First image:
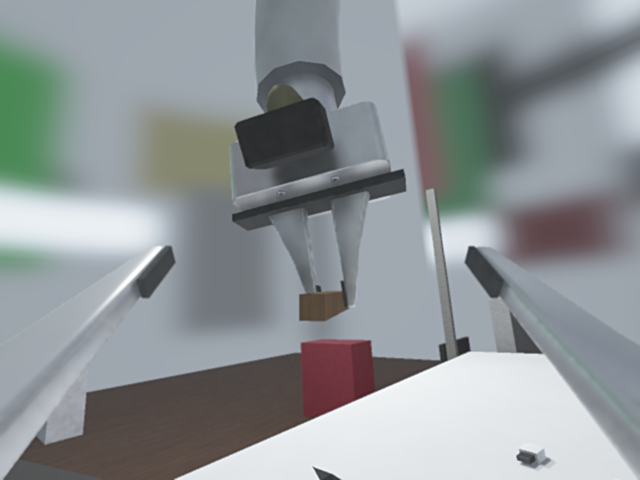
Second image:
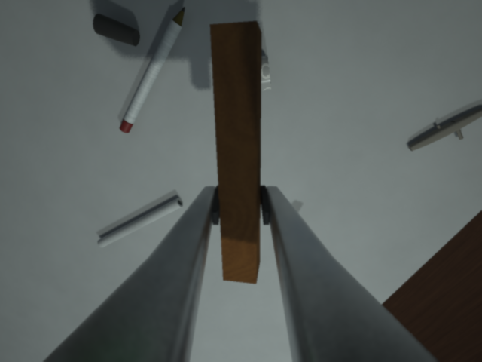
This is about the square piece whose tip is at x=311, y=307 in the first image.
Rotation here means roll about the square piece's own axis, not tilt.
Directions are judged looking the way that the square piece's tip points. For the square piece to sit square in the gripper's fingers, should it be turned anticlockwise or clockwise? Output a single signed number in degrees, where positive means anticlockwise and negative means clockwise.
-10.3

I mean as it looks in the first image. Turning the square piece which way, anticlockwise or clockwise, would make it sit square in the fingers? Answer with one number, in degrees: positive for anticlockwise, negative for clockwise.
+10.3
